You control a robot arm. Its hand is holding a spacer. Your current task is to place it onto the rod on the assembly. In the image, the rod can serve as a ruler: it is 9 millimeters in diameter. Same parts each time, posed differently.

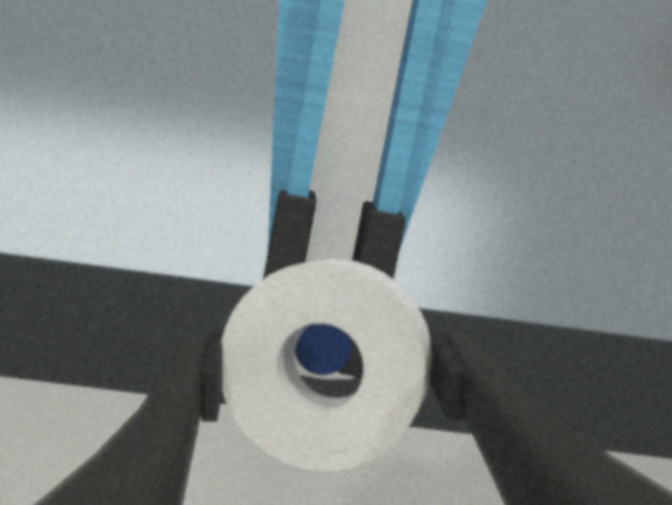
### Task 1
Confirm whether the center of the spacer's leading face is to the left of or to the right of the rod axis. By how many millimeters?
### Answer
right, 1.5 mm

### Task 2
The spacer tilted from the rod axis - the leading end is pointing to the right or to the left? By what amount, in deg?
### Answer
right, 13 deg
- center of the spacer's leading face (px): x=334, y=356

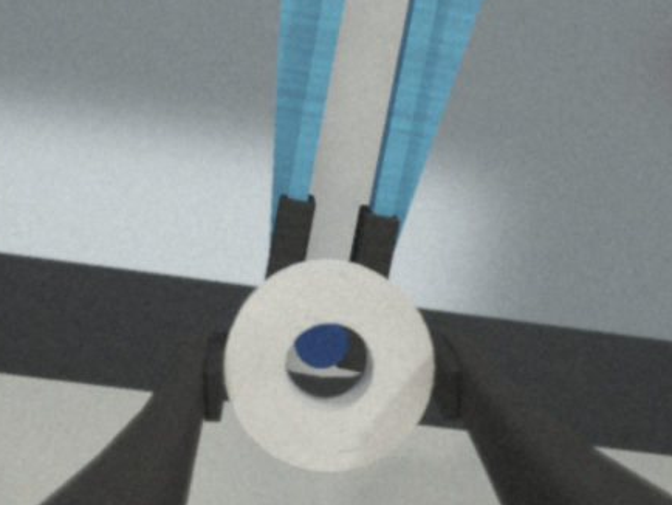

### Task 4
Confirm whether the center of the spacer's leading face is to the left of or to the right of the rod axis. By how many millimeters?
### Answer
0.0 mm

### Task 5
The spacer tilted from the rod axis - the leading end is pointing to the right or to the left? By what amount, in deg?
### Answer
0 deg
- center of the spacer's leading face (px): x=326, y=356

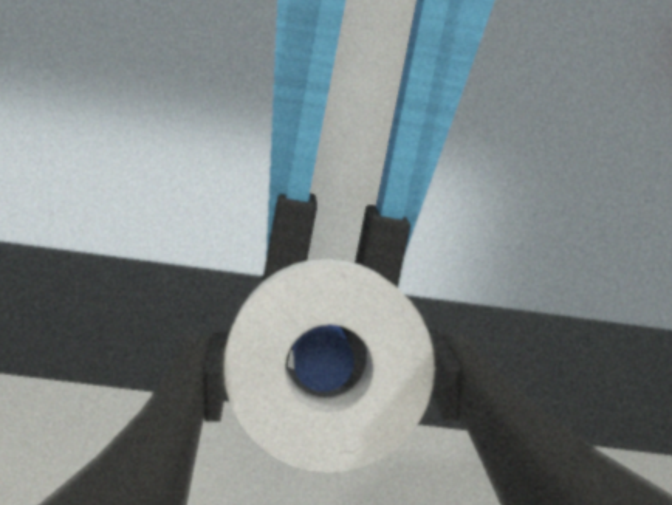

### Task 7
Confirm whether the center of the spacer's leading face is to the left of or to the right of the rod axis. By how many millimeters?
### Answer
right, 0.3 mm

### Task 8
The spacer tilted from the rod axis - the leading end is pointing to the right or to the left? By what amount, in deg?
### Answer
0 deg
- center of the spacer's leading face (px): x=326, y=356

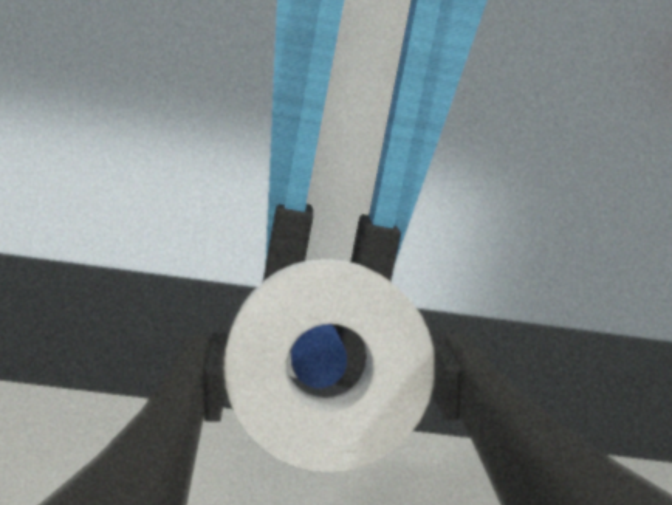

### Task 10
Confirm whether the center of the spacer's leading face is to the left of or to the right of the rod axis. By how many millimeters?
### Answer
right, 0.6 mm

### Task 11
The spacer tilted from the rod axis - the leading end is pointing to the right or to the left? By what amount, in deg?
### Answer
left, 1 deg
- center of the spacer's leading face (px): x=325, y=356

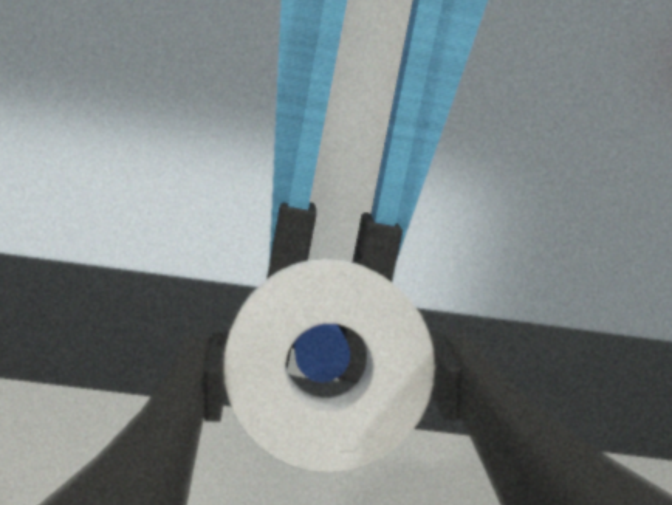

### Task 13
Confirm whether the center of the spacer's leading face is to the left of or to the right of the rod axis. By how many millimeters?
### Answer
left, 0.1 mm

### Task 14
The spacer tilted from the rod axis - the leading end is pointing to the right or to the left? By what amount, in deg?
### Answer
0 deg
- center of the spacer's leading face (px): x=326, y=356

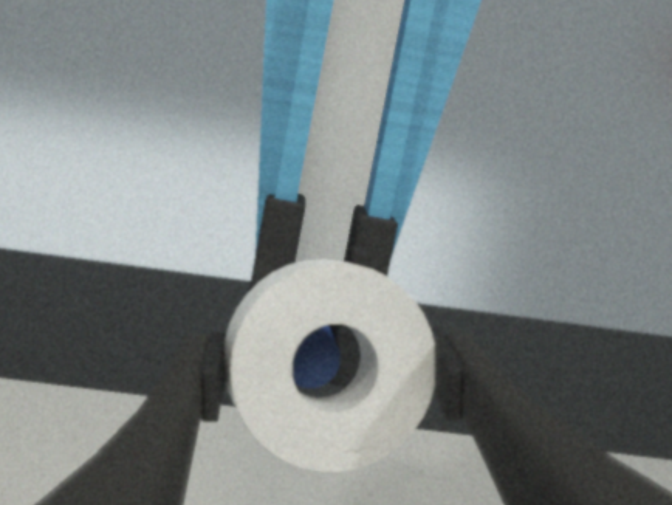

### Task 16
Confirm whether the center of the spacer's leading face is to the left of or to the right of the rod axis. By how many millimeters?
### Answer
right, 1.4 mm

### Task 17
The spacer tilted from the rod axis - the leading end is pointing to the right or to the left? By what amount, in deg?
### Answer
left, 9 deg
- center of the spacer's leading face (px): x=320, y=356

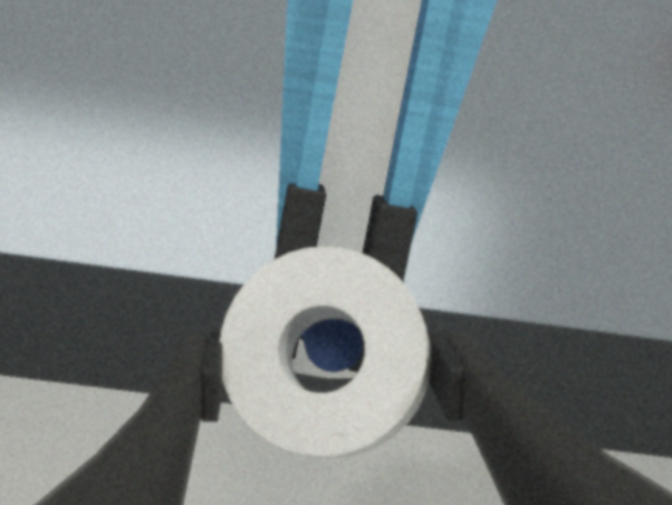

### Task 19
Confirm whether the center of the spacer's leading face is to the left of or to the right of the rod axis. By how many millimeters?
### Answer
left, 0.3 mm

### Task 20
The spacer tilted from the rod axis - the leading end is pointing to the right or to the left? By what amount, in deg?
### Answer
right, 11 deg
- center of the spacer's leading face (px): x=332, y=359
